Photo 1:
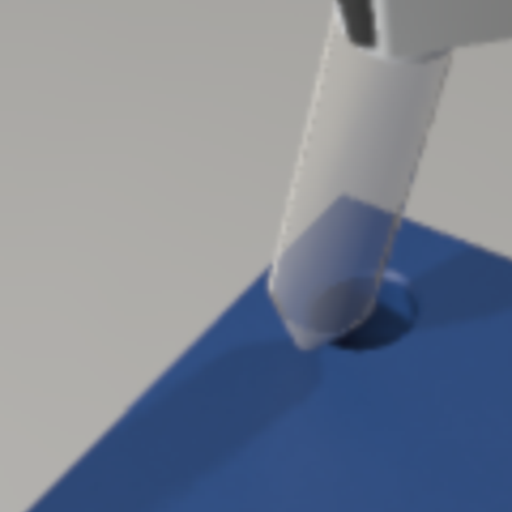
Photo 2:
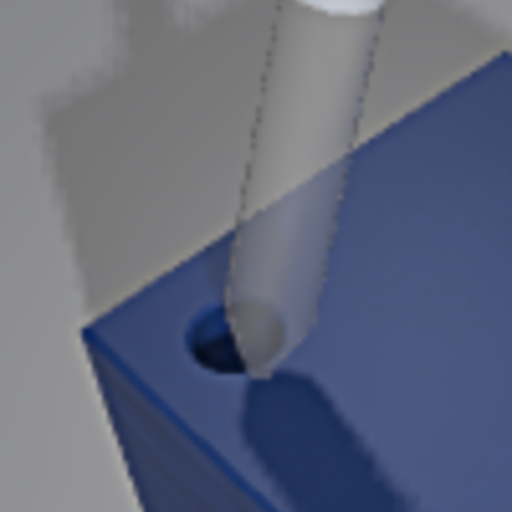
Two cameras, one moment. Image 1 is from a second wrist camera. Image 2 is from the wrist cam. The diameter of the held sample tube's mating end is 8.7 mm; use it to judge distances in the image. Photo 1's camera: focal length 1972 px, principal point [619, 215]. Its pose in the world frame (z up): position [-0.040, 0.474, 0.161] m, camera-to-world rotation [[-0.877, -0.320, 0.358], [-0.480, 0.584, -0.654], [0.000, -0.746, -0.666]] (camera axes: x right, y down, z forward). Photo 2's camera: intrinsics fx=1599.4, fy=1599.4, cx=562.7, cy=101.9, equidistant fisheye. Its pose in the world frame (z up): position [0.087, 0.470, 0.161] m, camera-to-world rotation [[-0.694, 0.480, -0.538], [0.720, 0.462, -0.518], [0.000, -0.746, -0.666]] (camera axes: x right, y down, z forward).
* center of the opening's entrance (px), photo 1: [364, 308]
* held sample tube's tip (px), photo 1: [308, 339]
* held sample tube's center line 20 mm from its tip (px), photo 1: [347, 200]
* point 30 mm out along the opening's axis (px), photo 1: [330, 27]
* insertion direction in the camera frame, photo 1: [0.00, 0.75, 0.67]
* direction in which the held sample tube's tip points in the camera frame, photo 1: [-0.27, 0.58, 0.77]
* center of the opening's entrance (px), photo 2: [236, 333]
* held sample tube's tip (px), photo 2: [258, 372]
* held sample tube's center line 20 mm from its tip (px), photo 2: [290, 202]
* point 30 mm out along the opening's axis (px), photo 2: [186, 106]
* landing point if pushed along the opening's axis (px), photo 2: [259, 375]
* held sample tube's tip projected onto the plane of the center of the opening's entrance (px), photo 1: [309, 343]
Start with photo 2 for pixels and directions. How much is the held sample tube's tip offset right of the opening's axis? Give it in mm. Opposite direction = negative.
+1.3
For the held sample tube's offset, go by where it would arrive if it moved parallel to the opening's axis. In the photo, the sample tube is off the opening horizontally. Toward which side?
The right side
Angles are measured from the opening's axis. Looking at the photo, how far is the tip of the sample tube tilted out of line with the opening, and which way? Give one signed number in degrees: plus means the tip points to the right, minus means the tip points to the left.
-18°
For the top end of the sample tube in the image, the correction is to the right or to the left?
left
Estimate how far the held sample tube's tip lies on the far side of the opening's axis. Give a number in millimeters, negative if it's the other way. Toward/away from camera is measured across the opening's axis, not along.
-5.9
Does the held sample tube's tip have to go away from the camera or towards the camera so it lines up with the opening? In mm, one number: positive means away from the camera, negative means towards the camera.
+5.9
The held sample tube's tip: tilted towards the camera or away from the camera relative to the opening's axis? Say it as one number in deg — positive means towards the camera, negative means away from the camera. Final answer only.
+8
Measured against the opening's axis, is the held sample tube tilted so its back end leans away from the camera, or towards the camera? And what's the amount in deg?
away, 8 deg
